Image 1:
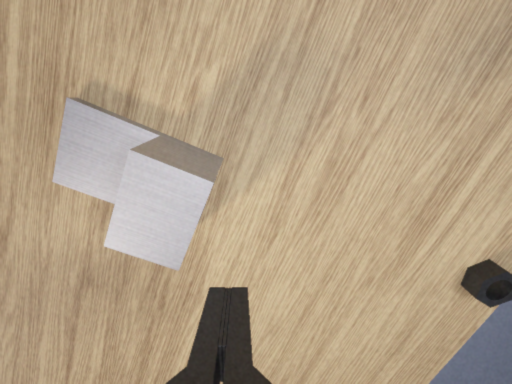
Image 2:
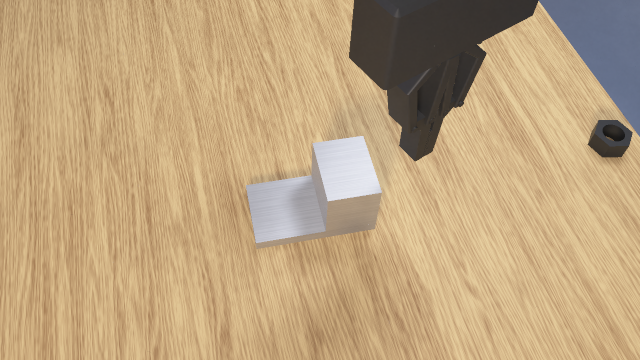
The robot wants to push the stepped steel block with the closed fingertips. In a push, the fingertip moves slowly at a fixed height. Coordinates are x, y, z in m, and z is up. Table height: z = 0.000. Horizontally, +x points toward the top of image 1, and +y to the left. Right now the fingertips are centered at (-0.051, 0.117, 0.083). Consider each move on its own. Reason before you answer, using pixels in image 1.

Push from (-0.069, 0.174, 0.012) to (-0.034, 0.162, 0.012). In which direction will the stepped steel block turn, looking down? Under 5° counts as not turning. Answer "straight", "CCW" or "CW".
Center of mass: (158, 188)
Path: (161, 251) to (172, 209)
Looking along the push, its line passes 0.010 m right of the center of mass.
Pushing on the right turns it counterclockwise.
Answer: CCW

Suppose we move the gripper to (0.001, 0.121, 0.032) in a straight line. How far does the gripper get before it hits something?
Path of the gripper's tip: (229, 303) to (225, 168)
Height above the table: 0.083 m to 0.032 m
After 0.046 m, a finger hits the stepped steel block at (207, 198).
Answer: About 0.046 m

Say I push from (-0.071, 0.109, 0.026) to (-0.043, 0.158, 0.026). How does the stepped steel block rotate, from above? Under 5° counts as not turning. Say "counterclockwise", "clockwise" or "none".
Center of mass: (158, 188)
Path: (246, 264) to (172, 230)
Looking along the push, its line passes 0.021 m left of the center of mass.
Pushing on the left turns it clockwise.
Answer: clockwise

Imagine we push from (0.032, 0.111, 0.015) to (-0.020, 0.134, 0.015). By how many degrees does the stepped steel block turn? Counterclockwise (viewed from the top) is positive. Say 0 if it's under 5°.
Center of mass: (158, 188)
Path: (241, 111) to (209, 192)
Looking along the push, its line passes 0.031 m left of the center of mass.
Pushing on the left turns it clockwise.
Answer: -29

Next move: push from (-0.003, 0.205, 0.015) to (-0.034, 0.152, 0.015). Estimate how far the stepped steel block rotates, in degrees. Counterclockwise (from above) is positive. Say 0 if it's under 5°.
Center of mass: (158, 188)
Path: (98, 168) to (185, 210)
Looking along the push, its line passes 0.009 m right of the center of mass.
Pushing on the right turns it counterclockwise.
Answer: 23
